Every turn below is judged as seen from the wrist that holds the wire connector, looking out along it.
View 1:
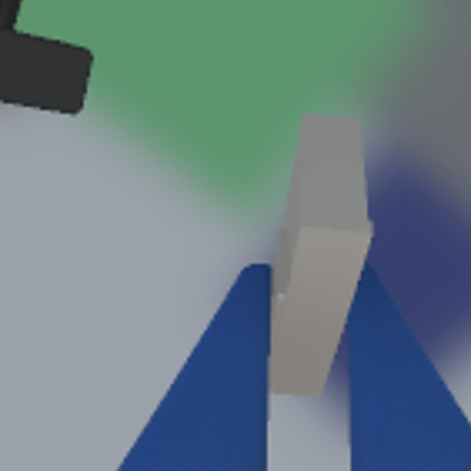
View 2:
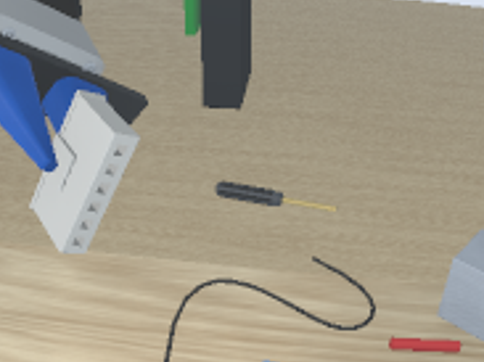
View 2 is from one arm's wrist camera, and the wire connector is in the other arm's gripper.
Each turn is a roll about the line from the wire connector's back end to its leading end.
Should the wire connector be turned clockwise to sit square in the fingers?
No
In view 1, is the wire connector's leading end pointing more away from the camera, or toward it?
Away
